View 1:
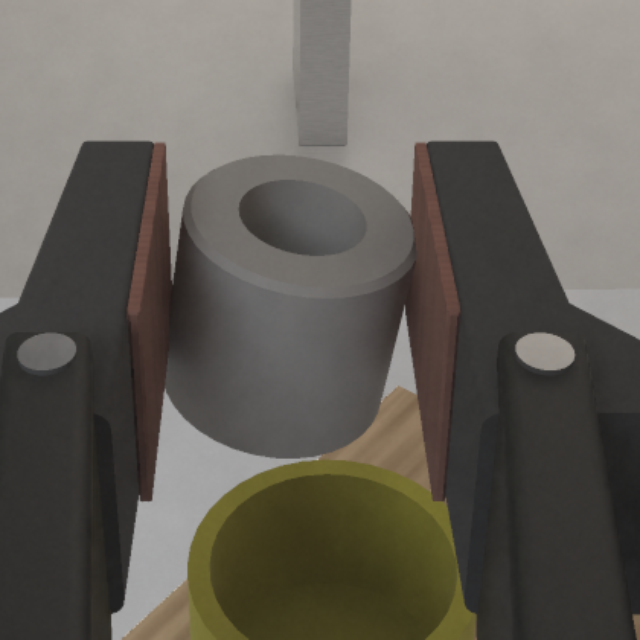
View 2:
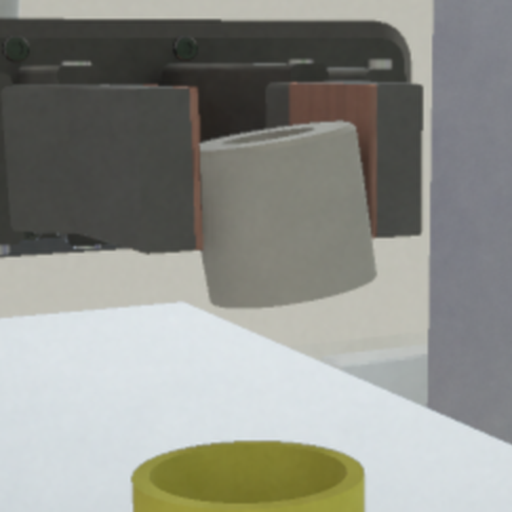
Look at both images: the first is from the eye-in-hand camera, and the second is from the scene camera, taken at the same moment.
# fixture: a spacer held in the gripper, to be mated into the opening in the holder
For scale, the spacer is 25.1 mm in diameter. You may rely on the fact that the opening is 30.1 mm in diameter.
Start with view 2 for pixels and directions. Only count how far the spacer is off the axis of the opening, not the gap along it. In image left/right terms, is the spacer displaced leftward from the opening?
No

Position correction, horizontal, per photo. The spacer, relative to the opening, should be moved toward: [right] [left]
Left

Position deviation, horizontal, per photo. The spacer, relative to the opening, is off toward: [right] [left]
Right

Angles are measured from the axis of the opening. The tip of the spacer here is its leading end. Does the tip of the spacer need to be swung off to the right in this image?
No.

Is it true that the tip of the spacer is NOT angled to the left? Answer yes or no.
yes

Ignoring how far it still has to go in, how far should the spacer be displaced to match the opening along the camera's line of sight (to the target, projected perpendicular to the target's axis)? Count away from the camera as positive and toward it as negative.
-1.8 mm
